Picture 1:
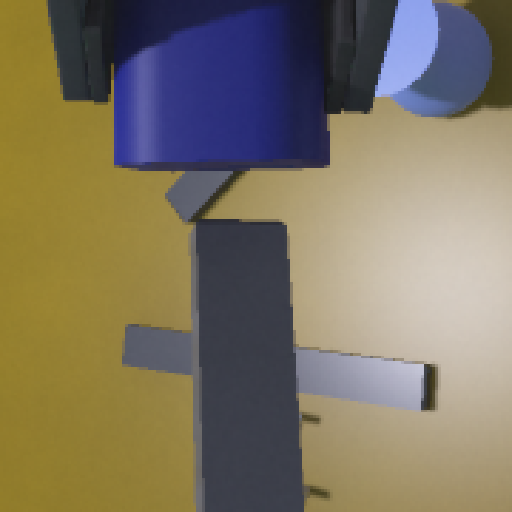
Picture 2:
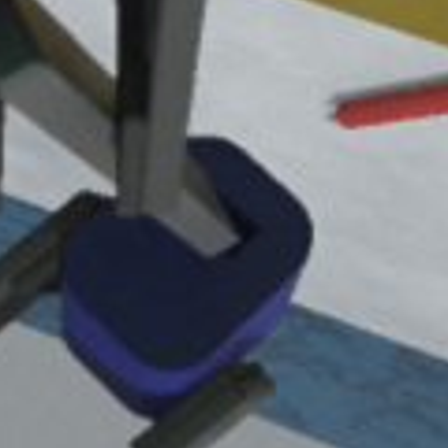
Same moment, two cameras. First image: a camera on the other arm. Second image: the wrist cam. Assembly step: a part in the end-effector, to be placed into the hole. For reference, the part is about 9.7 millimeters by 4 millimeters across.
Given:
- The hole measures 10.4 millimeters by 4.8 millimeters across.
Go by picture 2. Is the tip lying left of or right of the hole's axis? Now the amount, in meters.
0.001 m left
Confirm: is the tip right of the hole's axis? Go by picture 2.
No
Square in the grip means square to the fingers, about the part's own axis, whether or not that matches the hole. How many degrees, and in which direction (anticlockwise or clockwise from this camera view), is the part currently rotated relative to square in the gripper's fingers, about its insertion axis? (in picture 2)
28°, anticlockwise
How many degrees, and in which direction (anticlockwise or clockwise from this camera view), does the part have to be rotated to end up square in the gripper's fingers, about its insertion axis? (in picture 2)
28°, clockwise
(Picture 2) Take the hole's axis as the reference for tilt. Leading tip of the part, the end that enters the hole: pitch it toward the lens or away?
Toward the lens
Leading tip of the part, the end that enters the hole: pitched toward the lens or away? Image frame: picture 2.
Away
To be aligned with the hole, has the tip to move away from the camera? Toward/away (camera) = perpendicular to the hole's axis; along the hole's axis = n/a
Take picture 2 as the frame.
Yes
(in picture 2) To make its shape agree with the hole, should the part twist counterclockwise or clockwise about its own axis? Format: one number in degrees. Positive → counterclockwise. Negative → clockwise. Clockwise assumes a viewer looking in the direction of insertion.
19
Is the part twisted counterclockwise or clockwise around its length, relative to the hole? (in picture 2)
Clockwise
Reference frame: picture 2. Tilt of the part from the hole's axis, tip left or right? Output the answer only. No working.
Right
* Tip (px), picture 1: [237, 223]
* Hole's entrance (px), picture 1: [243, 167]
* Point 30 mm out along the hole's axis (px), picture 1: [248, 457]
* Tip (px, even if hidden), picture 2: [204, 212]
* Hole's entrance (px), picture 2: [213, 212]
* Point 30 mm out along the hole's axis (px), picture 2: [240, 107]
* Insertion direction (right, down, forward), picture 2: [-0.02, 0.43, 0.90]
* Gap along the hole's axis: 0.006 m
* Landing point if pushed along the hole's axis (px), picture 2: [200, 230]
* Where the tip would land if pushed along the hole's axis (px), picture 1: [236, 166]
